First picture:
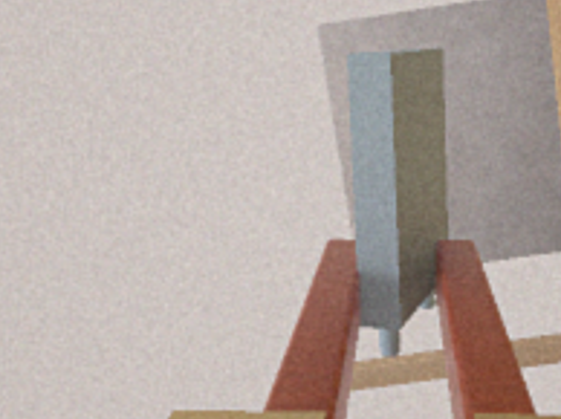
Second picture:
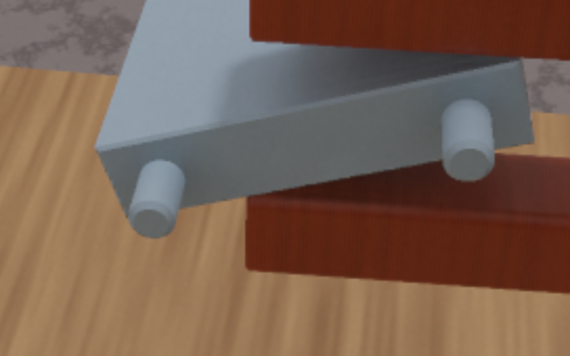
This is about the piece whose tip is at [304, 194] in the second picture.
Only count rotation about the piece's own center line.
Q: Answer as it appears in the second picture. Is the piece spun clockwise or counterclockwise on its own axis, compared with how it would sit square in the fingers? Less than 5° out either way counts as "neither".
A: Counterclockwise

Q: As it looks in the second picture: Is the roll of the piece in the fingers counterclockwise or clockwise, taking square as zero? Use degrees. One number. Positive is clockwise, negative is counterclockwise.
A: -18
